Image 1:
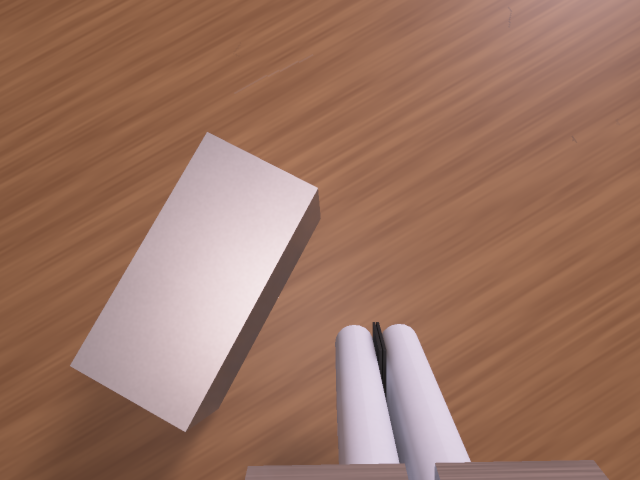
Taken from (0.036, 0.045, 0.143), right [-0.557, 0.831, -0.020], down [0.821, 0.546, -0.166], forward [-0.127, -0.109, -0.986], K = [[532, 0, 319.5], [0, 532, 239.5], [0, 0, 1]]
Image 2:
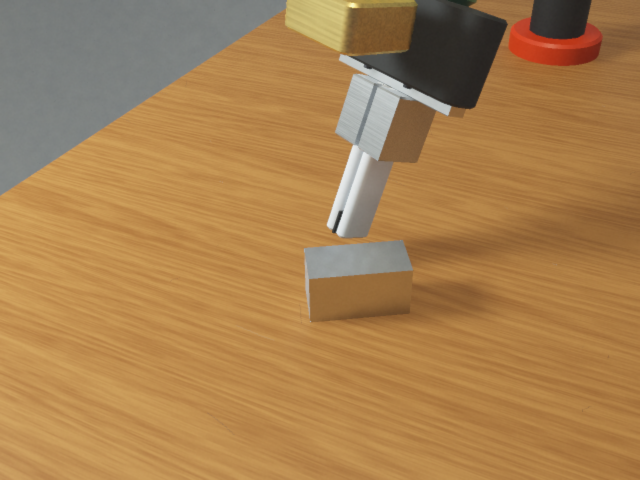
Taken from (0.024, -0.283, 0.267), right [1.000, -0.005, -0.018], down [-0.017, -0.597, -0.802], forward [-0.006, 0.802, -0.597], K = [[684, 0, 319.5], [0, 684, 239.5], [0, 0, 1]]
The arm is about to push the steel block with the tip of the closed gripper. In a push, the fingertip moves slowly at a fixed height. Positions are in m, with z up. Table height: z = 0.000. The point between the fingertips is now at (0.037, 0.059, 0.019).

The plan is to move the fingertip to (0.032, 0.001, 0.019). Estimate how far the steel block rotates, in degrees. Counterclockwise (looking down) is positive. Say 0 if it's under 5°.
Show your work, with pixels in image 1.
The push goes from (375, 370) to (185, 212).
In image 1, it goes mostly left.
The center of mass is at (213, 281).
The push's line passes above the center of mass.
Pushing left, above the center of mass, turns it counterclockwise.
Answer: 29
